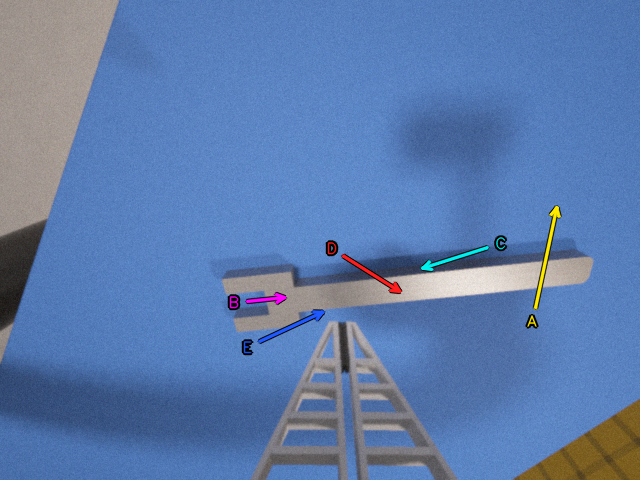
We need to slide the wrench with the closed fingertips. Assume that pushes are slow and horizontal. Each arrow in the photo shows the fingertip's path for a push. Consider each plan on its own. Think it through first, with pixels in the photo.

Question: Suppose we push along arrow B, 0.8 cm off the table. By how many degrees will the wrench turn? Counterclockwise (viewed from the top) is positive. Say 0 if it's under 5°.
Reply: Center of mass: [386, 285]
Path: [247, 301] to [284, 297]
The line of the push goes through the center of mass.
That leaves almost no lever to turn it.
Answer: 0

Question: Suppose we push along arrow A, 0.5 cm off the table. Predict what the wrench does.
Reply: Center of mass: [386, 285]
Path: [535, 307] to [556, 207]
Looking along the push, its line passes 11.8 cm right of the center of mass.
Pushing on the right turns it counterclockwise.
Answer: It slides, and turns counterclockwise by about 20° (seen from above).
